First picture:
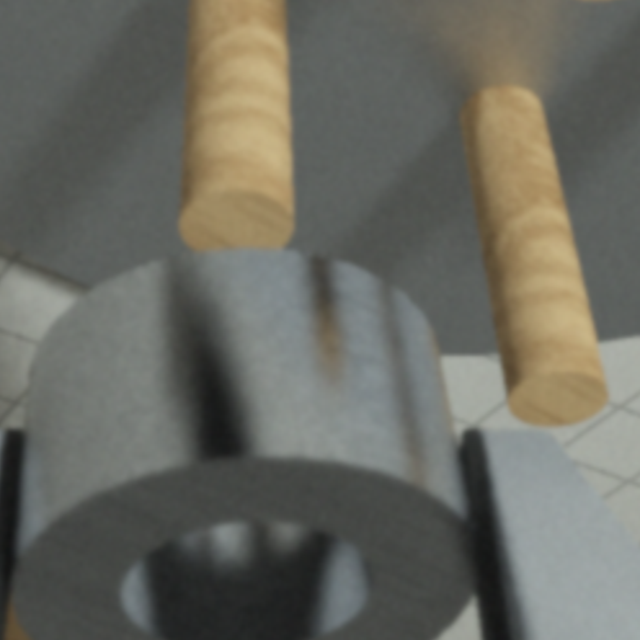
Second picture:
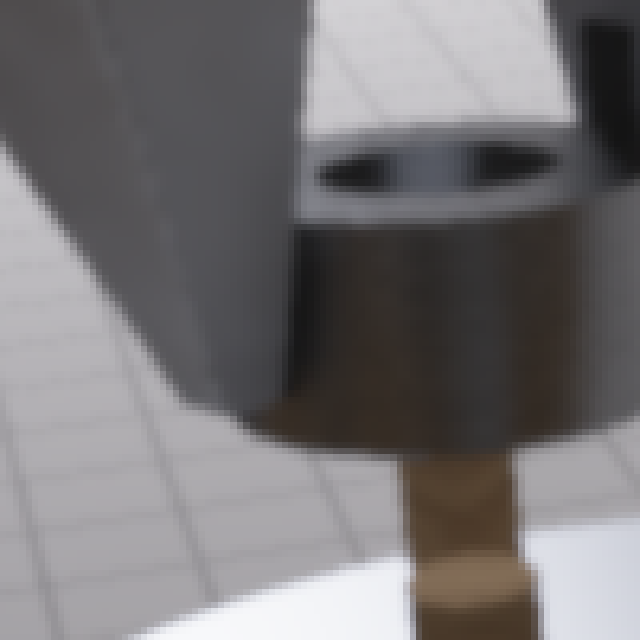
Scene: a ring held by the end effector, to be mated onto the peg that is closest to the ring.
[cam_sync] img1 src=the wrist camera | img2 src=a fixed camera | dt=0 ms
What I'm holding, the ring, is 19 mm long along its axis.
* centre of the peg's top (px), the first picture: [236, 226]
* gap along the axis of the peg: 16.9 mm
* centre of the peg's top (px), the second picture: [471, 579]
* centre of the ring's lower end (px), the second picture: [456, 393]
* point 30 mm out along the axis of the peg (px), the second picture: [437, 241]
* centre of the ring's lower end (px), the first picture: [235, 381]
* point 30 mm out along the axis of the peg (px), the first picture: [235, 519]
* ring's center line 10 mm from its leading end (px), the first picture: [241, 484]
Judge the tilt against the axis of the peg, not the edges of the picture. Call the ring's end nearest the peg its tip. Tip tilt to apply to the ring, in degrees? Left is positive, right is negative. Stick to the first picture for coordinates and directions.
-3°
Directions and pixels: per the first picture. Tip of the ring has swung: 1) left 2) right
1
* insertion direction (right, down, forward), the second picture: [0.05, 0.91, 0.41]
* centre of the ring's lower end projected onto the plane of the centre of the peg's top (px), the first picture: [236, 229]
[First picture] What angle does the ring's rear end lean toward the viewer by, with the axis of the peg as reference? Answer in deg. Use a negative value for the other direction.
2
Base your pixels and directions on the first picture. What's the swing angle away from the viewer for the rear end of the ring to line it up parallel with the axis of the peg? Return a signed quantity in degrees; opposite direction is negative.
2
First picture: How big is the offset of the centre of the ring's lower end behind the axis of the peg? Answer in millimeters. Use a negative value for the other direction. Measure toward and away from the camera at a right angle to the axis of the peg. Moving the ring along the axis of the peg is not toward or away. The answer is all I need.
0.5
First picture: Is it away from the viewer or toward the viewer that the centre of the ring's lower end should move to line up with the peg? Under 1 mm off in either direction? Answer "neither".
neither
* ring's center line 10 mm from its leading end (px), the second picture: [447, 276]
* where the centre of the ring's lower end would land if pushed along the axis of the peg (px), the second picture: [475, 581]
